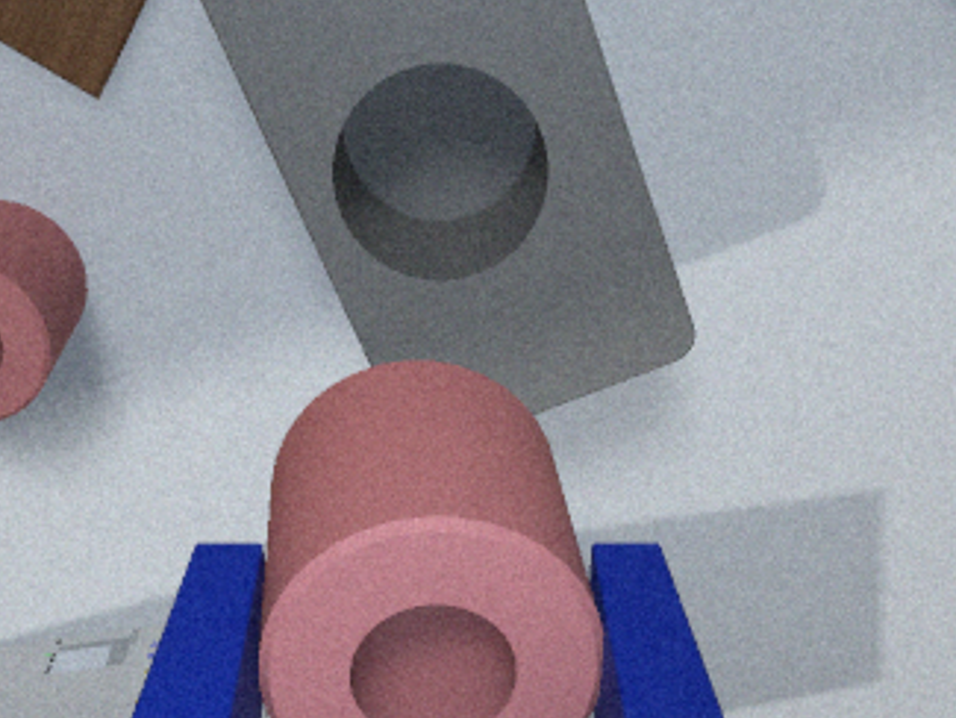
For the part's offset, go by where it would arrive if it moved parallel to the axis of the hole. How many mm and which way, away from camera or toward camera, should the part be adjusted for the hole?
6 mm toward the camera.

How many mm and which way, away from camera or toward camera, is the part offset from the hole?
6 mm away from the camera.

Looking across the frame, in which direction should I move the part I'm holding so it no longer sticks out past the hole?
To the right.

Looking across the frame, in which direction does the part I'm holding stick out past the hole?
To the left.

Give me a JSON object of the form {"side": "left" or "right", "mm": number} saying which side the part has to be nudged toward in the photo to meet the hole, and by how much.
{"side": "right", "mm": 3}

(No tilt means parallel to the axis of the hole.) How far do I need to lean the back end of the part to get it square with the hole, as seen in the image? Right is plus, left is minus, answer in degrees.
-3°

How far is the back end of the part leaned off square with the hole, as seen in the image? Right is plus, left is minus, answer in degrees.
3°

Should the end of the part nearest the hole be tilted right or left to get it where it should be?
right
